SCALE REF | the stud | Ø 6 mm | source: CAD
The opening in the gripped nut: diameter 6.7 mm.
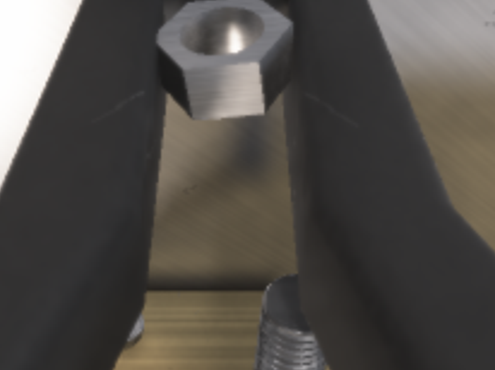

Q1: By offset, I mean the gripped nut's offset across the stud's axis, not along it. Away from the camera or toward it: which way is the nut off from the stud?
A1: away
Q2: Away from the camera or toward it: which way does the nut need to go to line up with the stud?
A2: toward
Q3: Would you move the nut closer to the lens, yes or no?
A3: Yes
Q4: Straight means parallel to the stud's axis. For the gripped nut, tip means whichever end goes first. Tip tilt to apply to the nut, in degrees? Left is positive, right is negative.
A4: +9.8°
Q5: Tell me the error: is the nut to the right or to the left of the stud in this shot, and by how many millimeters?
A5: To the left, 7.4 millimeters
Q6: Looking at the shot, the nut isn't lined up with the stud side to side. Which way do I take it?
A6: Right
